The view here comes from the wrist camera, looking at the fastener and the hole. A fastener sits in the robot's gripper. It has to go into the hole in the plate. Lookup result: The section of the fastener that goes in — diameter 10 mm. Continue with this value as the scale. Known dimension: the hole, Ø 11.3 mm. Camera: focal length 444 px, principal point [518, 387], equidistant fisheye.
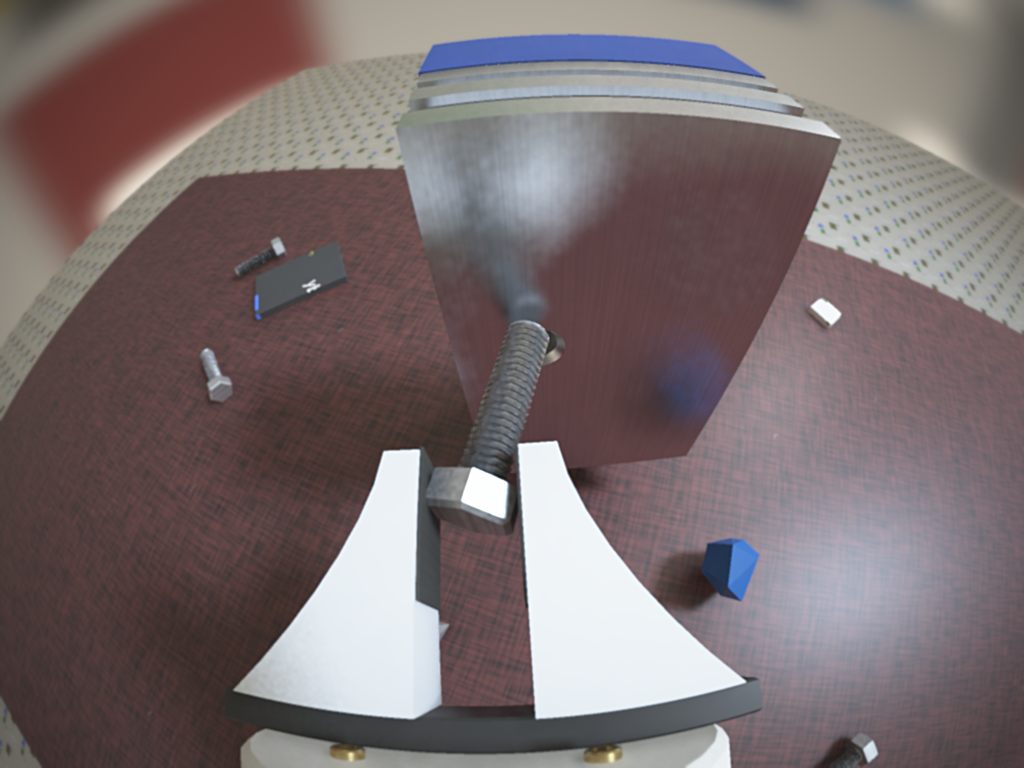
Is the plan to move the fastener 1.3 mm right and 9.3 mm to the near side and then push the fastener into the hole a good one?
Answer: No. That move goes the wrong way. Tilt the fastener's rear end 18.1° right, pivoting on its tip. Shift the fastener 1.3 mm right and 9.3 mm to the far side. Then push it straight in.
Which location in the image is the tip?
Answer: [528, 334]
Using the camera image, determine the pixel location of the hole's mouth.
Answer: [535, 349]
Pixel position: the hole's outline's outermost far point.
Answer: [536, 362]
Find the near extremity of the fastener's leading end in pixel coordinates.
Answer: [527, 319]
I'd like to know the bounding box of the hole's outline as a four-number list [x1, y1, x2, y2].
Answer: [512, 334, 557, 362]
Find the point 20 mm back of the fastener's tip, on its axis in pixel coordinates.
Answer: [504, 408]
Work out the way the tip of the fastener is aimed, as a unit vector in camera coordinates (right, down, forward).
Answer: [0.26, -0.82, 0.52]
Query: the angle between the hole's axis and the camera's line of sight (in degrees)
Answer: 51.4°
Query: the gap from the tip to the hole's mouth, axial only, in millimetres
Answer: 3.0 mm
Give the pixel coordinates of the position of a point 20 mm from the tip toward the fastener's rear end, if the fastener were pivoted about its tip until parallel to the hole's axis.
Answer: [535, 410]
